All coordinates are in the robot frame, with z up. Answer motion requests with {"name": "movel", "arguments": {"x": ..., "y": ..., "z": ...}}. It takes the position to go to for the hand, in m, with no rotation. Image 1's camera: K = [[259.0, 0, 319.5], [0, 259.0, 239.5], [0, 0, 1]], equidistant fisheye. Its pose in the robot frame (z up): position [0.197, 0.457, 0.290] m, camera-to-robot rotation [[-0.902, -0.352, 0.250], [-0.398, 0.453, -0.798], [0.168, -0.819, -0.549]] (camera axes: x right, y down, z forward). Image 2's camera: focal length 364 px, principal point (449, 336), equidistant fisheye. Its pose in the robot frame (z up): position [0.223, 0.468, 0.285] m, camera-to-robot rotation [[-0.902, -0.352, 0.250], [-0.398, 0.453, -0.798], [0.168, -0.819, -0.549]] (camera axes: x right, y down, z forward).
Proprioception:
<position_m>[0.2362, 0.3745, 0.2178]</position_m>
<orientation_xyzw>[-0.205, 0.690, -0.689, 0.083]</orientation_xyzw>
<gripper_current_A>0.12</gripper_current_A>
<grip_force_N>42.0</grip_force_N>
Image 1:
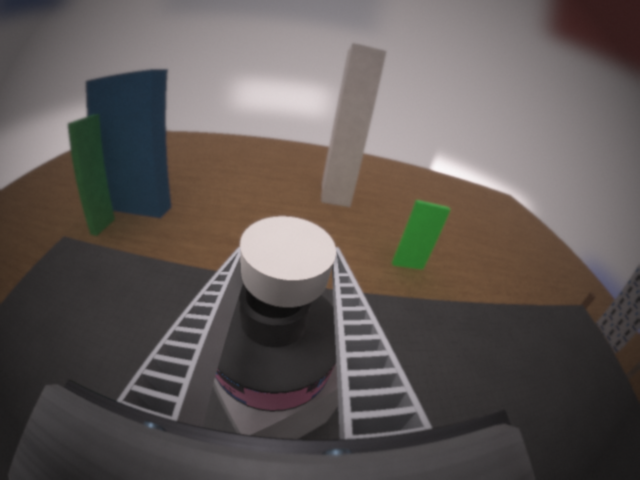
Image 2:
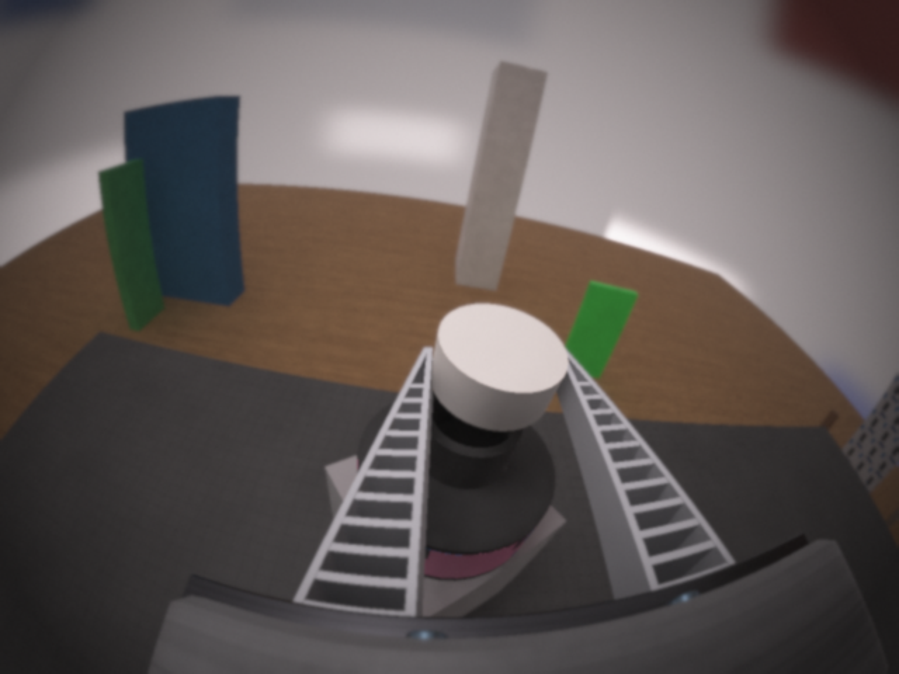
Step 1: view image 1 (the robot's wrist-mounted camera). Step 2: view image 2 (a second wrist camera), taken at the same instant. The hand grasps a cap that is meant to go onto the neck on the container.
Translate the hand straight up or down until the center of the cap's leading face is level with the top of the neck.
{"name": "movel", "arguments": {"x": 0.2362, "y": 0.3745, "z": 0.2059}}
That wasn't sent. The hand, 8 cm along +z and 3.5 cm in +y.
{"name": "movel", "arguments": {"x": 0.2362, "y": 0.4095, "z": 0.2978}}
